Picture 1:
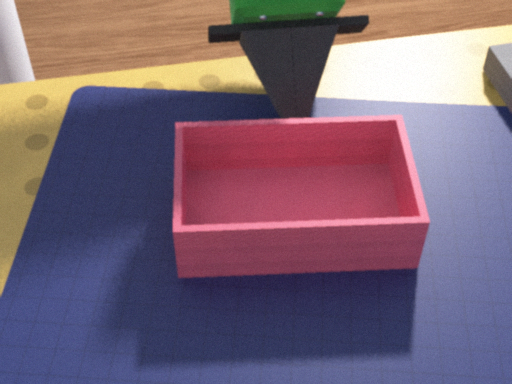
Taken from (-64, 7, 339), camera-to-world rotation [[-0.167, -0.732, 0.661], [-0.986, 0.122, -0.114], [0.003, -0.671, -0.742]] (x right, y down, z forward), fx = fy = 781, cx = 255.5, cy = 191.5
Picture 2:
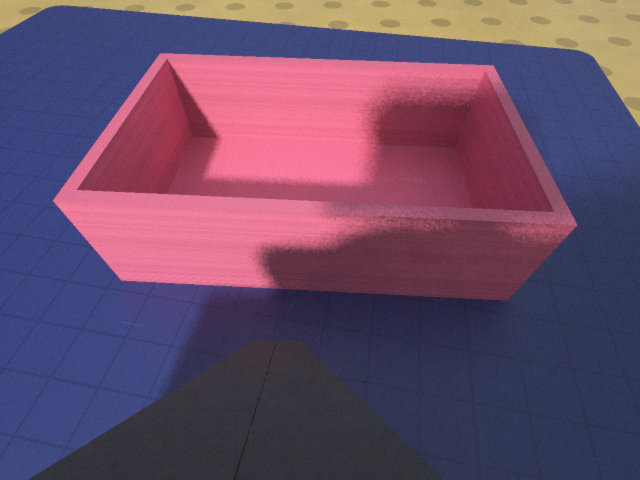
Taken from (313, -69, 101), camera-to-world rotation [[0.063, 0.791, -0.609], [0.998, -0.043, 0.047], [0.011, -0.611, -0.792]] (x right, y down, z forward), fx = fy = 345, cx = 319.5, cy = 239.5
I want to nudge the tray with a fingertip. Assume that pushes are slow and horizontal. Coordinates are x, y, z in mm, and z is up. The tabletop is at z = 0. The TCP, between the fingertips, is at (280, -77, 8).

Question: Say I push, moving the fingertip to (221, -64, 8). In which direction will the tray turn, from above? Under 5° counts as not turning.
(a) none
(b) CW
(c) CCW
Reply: a

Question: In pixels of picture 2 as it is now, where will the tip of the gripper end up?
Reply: (316, 199)

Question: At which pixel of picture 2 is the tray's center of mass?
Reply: (318, 177)

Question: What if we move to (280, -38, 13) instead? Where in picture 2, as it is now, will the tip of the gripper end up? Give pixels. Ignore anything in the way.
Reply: (427, 343)

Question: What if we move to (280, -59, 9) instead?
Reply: (346, 353)
